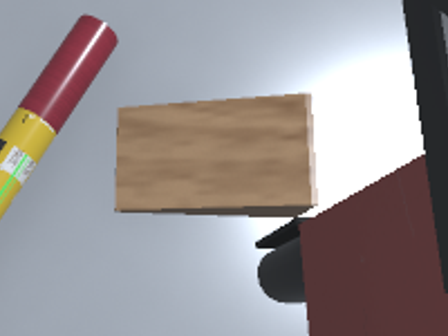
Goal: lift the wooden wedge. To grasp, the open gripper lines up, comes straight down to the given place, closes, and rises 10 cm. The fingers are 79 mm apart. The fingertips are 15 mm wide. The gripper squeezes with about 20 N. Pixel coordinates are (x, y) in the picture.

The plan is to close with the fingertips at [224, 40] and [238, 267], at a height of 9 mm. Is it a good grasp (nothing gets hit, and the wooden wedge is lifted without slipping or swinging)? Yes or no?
Yes
